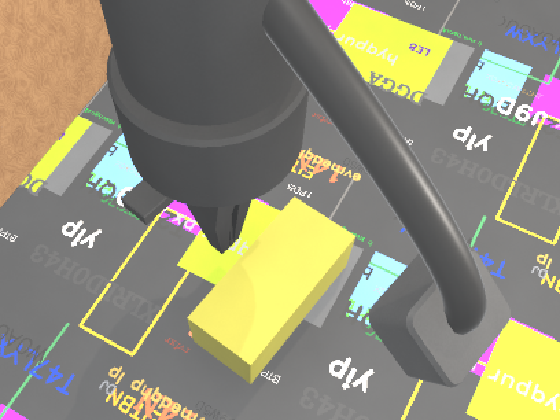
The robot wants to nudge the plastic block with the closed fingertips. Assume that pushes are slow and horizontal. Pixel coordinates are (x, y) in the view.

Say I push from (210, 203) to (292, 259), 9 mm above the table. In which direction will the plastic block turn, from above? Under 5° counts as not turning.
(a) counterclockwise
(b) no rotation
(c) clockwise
c
